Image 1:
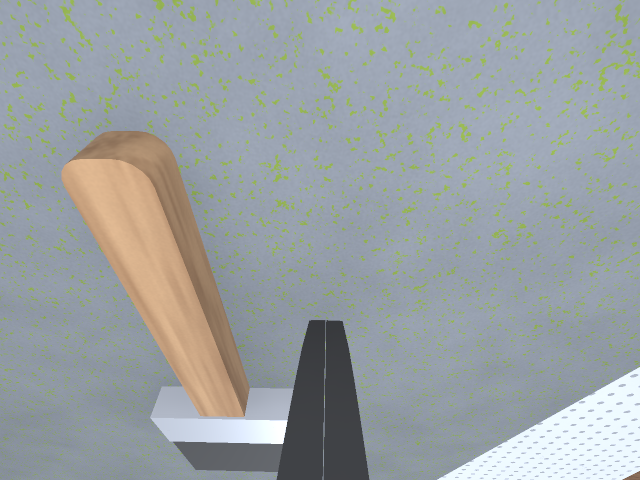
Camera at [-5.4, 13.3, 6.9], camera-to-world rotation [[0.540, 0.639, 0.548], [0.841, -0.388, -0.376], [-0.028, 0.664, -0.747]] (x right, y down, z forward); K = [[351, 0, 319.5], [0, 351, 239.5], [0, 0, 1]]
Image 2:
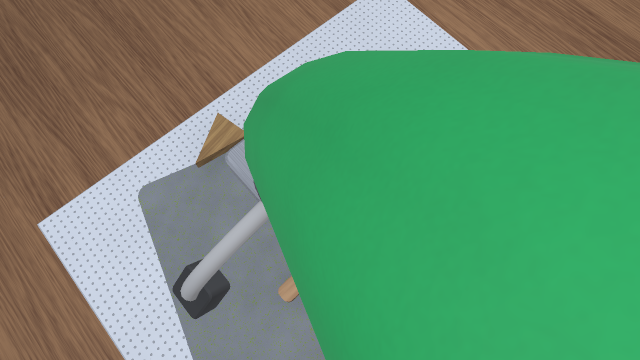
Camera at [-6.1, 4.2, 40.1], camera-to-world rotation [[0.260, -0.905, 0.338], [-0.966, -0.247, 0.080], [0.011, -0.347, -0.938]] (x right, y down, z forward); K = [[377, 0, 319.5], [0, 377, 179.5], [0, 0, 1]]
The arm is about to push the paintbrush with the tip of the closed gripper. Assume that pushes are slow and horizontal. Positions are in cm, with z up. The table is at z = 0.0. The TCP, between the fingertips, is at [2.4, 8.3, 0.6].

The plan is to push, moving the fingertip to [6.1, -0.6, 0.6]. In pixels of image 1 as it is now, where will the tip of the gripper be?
[205, 424]

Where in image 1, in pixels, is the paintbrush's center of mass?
[226, 403]

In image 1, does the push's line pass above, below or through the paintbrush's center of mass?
Through it

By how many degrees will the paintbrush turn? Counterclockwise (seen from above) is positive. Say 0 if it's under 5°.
0
